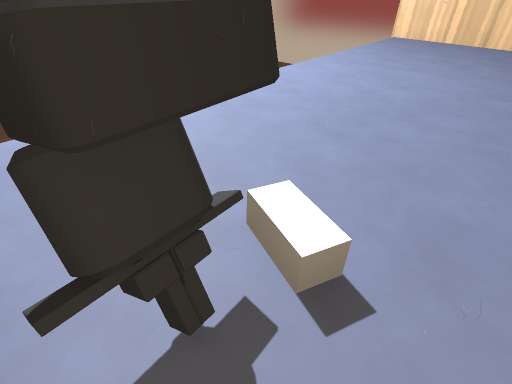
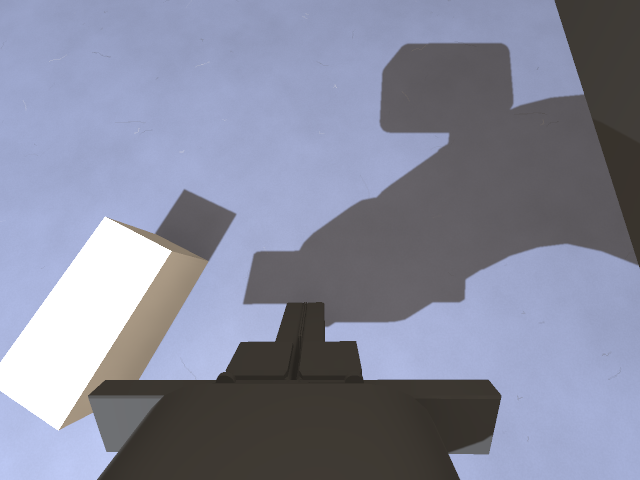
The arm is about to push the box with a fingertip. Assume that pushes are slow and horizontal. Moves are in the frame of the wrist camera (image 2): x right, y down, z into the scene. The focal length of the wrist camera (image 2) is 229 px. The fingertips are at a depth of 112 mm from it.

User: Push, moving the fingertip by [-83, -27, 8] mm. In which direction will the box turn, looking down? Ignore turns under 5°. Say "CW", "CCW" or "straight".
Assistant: CCW

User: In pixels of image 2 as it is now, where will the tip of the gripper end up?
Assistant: [149, 263]

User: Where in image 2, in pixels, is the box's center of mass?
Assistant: [118, 310]

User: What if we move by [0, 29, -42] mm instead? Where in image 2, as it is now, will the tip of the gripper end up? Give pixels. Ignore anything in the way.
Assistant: [297, 463]

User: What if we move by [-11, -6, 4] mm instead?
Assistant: [285, 306]

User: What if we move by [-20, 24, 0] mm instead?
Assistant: [265, 369]

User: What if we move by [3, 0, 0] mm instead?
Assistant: [311, 320]
